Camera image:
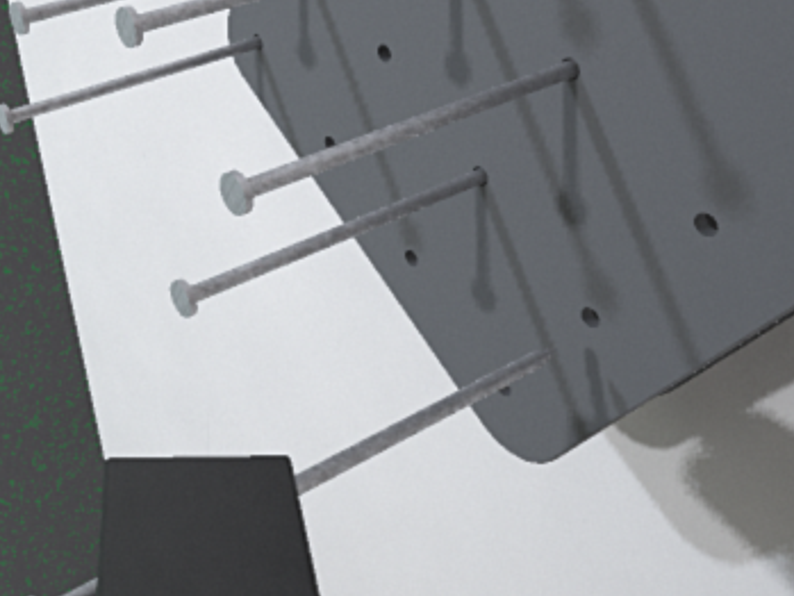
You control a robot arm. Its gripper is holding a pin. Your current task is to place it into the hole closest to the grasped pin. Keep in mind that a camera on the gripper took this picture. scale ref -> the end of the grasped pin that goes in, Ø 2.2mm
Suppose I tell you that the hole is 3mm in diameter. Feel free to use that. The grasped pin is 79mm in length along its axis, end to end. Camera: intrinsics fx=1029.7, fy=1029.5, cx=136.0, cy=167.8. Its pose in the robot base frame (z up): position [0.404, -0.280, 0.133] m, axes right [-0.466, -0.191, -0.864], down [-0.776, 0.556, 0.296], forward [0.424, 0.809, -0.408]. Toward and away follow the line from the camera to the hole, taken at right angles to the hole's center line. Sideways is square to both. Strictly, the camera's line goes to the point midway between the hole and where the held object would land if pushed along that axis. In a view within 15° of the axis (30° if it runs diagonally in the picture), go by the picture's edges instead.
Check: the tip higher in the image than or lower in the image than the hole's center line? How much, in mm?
lower, 1.6 mm
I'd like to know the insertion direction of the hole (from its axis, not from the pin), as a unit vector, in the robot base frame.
[0.00, 0.00, -1.00]
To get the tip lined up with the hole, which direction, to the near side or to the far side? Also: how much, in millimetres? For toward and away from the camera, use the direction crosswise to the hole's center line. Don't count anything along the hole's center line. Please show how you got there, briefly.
Tip at (554, 350), hole at (590, 317)
Gap along the axis ≈ 6.6 mm
Pushed straight in, it lands at (588, 332)
Its miss has a component of 9.2 px to the far side
Scale that way ≈ 5.17 px/mm
Offset = 9.2 / 5.17 = 1.8 mm
Answer: near side, 1.8 mm
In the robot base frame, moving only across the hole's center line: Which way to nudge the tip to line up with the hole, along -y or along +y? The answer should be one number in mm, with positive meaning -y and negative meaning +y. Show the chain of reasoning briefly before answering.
Move toward the bottom of the picture ≈ -1.6 mm, along [-0.99, 0.12, 0.00]
Move to the far side ≈ -1.8 mm, along [0.12, 0.99, 0.00]
y: -1.6 × 0.12 + -1.8 × 0.99 = -2.0 mm
Answer: 2.0
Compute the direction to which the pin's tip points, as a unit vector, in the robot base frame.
[0.01, 0.08, -1.00]
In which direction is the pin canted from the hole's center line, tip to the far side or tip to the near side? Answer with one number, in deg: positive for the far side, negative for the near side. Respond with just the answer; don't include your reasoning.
5
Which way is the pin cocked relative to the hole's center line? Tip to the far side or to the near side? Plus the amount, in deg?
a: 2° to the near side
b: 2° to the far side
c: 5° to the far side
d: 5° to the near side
c
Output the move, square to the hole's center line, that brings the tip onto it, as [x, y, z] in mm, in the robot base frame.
[1.3, -1.9, 0.0]
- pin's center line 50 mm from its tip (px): (262, 503)
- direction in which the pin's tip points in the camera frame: [0.84, -0.26, 0.48]
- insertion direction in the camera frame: [0.86, -0.30, 0.41]
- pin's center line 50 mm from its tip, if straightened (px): (248, 511)
